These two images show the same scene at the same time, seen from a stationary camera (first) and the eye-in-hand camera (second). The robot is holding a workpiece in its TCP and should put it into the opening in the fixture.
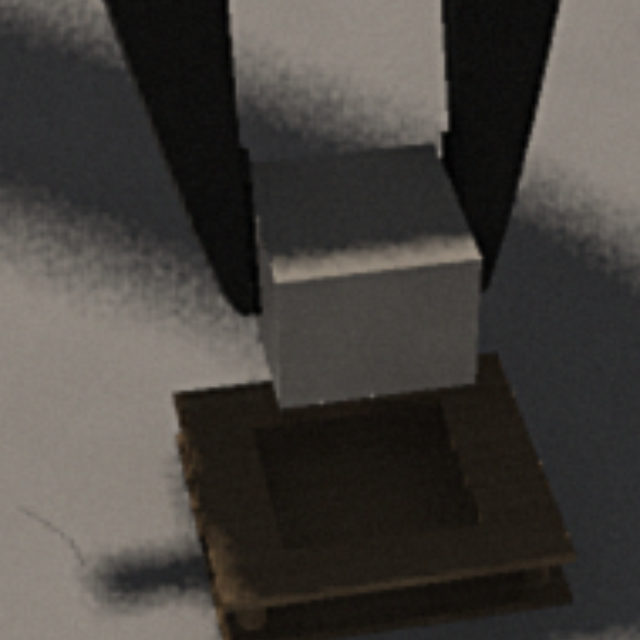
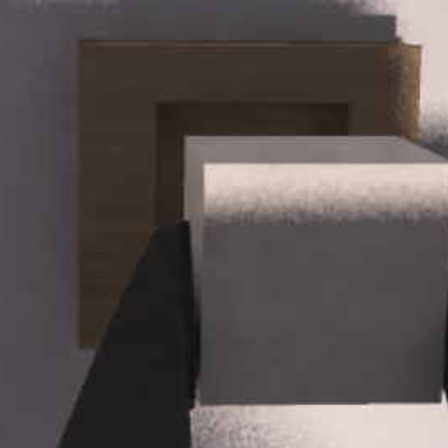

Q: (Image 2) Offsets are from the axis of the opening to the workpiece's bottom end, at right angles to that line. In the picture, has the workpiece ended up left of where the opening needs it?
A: No
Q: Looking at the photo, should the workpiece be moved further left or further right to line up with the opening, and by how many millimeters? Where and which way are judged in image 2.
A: Further left, 0.9 mm
